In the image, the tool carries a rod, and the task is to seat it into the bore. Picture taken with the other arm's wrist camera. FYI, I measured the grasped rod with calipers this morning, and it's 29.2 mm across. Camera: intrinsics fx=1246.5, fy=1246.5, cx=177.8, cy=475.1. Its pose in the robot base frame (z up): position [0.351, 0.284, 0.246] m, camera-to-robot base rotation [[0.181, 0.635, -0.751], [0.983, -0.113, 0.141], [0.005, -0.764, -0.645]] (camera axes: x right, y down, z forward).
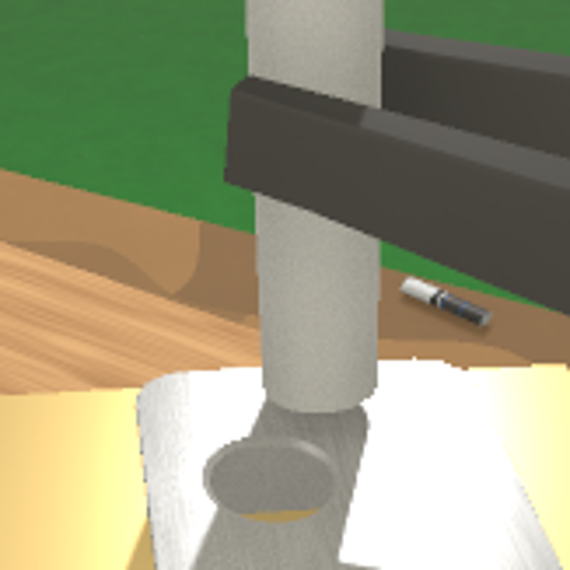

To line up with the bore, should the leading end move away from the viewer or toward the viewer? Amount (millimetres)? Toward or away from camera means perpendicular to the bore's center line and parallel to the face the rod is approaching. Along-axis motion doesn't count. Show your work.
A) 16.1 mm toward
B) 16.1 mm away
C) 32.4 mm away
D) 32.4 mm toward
Leading end at (319, 384), bore at (272, 478)
Gap along the axis ≈ 5.5 mm
Pushed straight in, it lands at (318, 401)
Its miss has a component of 80.3 px away from the viewer
Scale that way ≈ 2.48 px/mm
Offset = 80.3 / 2.48 = 32.4 mm
Answer: D
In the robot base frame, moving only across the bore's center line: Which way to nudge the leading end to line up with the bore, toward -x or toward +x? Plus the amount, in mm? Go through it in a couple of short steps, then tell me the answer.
Move to the right ≈ -9.8 mm, along [0.30, 0.95, 0.00]
Move away from the viewer ≈ -32.4 mm, along [-0.95, 0.30, 0.00]
x: -9.8 × 0.3 + -32.4 × -0.95 = 27.8 mm
Answer: 27.8 mm +x
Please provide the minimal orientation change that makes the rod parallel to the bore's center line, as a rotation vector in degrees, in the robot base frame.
[-3, 7, 0]
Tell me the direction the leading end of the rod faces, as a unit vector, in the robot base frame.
[0.13, 0.06, -0.99]
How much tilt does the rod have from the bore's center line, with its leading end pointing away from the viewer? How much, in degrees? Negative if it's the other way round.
-6
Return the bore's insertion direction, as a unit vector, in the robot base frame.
[0.00, 0.00, -1.00]
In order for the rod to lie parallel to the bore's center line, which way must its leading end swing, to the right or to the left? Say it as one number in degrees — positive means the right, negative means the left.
-5
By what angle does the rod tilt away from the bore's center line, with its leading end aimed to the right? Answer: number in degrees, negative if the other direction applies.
5
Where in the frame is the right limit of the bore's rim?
(334, 483)
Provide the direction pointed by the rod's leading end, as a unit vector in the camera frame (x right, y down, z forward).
[0.08, 0.83, 0.55]
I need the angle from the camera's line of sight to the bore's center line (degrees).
50
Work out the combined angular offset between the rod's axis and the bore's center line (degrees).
8
